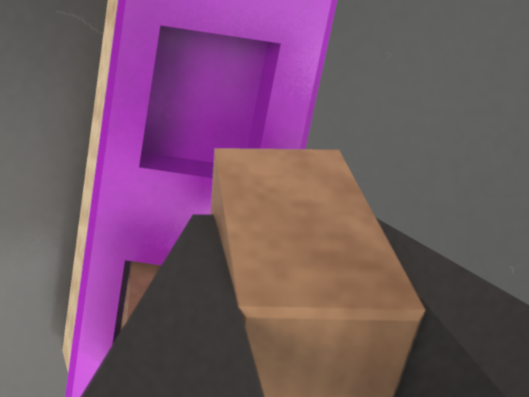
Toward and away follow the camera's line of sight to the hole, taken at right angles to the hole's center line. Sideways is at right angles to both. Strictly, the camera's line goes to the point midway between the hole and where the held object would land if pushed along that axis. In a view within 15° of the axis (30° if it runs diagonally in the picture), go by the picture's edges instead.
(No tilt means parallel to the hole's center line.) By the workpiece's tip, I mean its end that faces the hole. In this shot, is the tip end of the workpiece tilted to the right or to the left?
It's tilted to the right.

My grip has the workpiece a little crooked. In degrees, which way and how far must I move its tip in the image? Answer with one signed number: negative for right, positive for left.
9°

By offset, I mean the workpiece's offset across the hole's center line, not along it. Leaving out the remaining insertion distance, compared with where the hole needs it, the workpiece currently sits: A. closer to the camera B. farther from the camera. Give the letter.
B

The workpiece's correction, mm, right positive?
-1 mm

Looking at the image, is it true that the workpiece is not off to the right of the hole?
No

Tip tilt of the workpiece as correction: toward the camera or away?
As correction, the tip should be tilted 15° away from the camera.

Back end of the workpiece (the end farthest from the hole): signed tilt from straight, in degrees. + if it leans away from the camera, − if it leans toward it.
15°

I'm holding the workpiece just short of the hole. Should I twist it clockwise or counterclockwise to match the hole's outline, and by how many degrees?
Clockwise, 8 degrees.

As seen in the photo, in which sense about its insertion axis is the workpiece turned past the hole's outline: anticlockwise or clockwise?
anticlockwise

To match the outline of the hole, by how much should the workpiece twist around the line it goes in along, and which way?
Clockwise, 8°.
